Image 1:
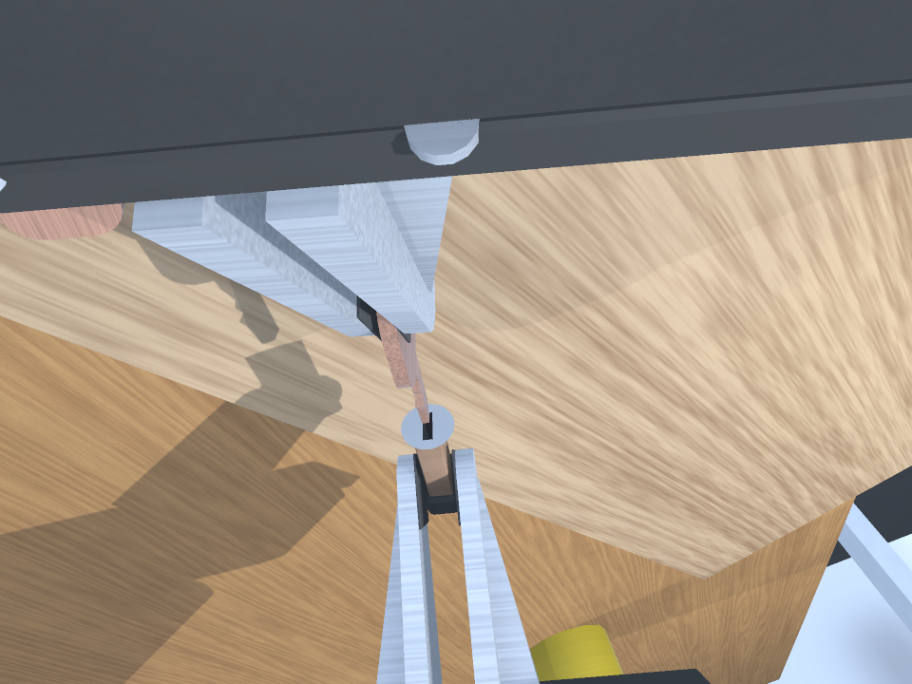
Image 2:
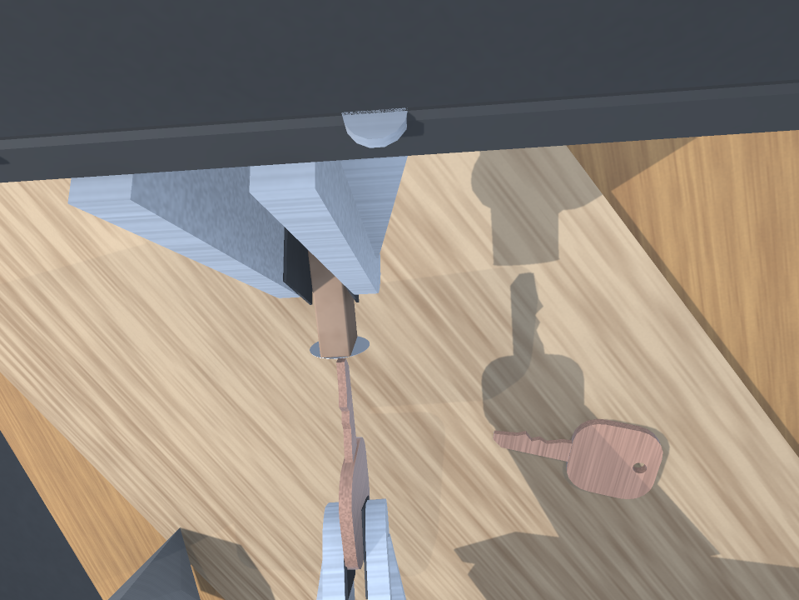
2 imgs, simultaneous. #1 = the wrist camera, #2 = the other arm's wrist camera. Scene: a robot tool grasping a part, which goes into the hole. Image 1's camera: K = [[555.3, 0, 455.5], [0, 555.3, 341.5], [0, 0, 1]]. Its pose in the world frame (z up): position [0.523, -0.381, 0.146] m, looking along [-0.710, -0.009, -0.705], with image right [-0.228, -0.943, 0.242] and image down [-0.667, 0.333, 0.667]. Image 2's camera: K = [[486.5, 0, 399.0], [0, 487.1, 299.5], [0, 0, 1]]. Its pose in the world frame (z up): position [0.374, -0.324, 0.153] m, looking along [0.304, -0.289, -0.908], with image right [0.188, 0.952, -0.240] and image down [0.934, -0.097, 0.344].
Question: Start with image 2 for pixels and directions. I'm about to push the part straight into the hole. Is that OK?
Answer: Yes. It's lined up and straight, so push it straight in.
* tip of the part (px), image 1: (425, 419)
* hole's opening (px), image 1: (427, 426)
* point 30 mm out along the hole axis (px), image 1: (406, 345)
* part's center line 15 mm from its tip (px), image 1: (415, 381)
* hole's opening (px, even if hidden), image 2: (339, 346)
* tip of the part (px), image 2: (341, 360)
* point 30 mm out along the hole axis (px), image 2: (352, 462)
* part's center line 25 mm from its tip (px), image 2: (351, 457)
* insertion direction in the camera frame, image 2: [-0.06, -0.95, -0.29]
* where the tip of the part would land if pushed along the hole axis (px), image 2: (339, 346)
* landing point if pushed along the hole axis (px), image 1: (427, 426)
